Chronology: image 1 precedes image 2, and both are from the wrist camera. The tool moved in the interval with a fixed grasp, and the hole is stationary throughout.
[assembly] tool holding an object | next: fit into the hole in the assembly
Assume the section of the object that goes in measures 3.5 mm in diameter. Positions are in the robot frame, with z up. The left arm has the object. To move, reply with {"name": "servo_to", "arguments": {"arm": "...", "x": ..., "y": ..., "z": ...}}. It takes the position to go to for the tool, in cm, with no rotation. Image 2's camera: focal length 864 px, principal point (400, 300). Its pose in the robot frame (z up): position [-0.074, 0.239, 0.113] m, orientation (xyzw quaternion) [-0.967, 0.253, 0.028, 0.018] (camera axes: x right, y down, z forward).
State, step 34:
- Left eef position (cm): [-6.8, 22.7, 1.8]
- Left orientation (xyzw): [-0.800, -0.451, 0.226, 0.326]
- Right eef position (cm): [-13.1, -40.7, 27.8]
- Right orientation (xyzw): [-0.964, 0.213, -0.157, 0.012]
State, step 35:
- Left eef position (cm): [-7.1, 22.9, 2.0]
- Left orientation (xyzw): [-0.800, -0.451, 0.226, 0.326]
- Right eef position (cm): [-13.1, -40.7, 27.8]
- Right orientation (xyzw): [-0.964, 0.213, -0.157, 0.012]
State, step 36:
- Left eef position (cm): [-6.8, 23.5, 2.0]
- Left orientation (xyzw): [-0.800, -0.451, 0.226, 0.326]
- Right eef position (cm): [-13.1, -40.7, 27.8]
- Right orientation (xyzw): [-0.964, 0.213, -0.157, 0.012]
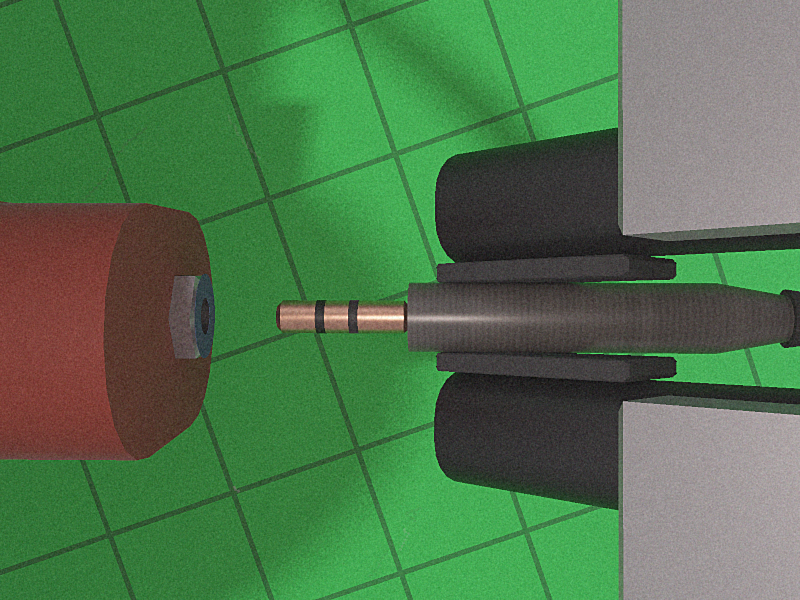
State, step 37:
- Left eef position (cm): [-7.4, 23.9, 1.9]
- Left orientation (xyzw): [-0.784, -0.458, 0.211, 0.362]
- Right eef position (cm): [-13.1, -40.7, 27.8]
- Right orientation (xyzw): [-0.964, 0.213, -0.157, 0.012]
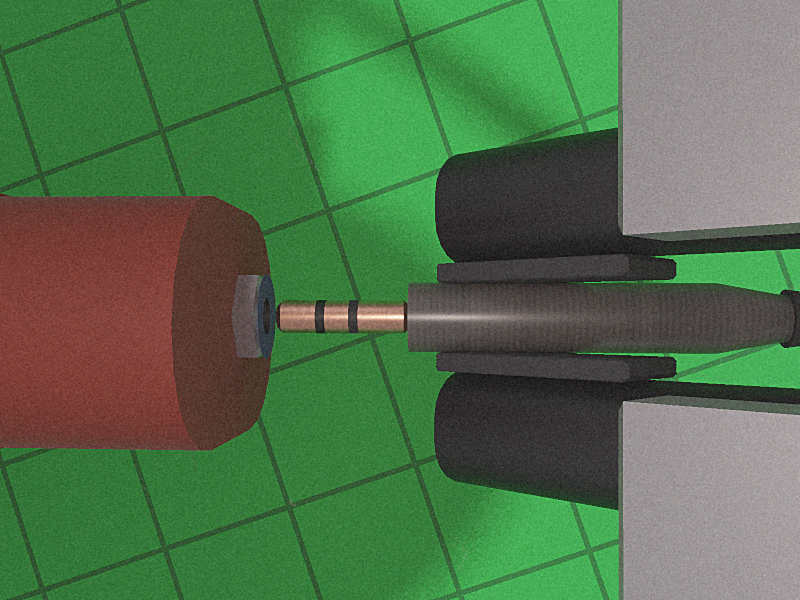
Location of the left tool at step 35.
[-7.1, 22.9, 2.0]

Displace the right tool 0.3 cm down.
{"name": "servo_to", "arguments": {"arm": "right", "x": -13.1, "y": -40.7, "z": 27.5}}

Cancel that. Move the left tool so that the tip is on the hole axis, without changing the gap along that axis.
{"name": "servo_to", "arguments": {"arm": "left", "x": -7.4, "y": 23.9, "z": 1.9}}
